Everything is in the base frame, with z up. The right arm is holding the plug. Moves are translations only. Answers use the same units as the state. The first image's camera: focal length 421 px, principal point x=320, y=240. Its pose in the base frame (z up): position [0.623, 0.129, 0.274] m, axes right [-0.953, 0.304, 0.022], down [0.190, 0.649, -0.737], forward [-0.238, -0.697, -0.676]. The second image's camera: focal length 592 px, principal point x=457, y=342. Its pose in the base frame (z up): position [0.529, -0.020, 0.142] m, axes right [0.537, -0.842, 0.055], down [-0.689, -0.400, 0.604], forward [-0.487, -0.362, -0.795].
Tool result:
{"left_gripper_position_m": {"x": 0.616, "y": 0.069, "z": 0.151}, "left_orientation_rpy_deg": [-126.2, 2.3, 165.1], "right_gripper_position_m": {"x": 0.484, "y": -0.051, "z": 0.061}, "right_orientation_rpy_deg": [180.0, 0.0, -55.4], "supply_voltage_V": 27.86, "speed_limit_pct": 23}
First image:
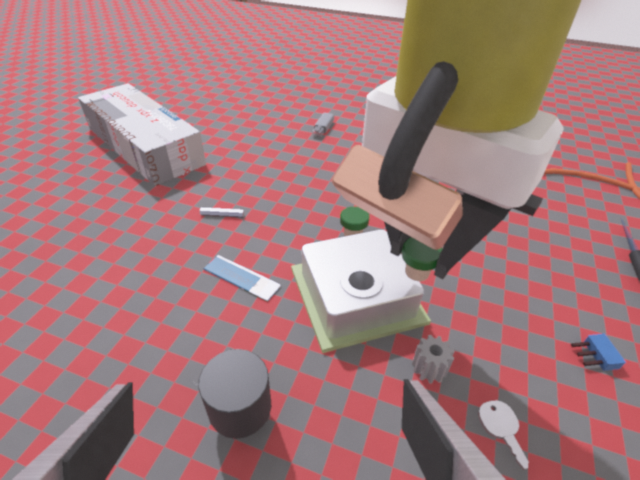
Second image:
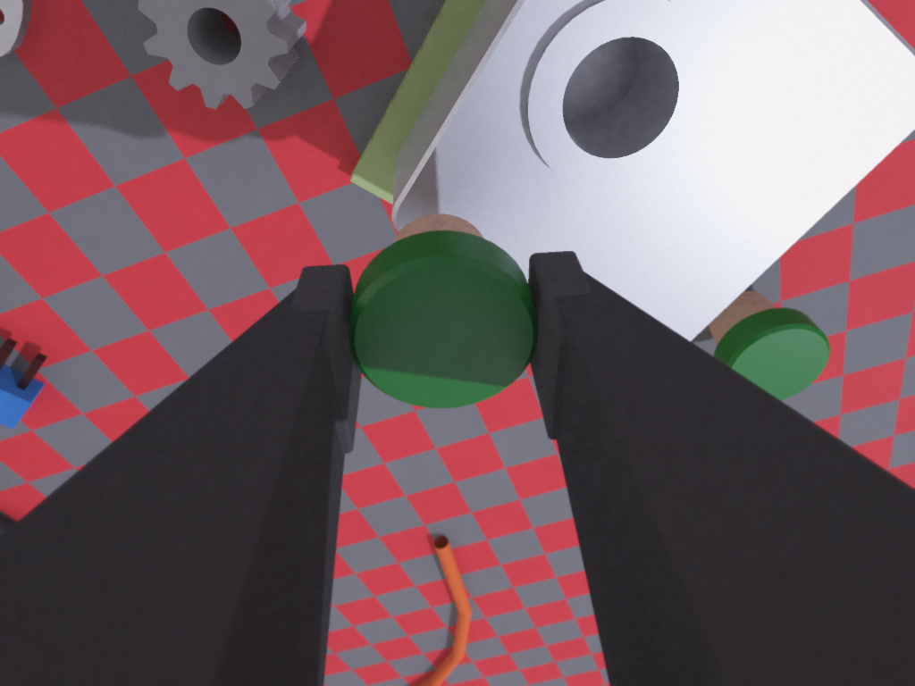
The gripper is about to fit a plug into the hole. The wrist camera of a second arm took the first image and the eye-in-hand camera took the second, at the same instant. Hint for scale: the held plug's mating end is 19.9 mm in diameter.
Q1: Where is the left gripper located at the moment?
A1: {"x": 0.616, "y": 0.069, "z": 0.151}
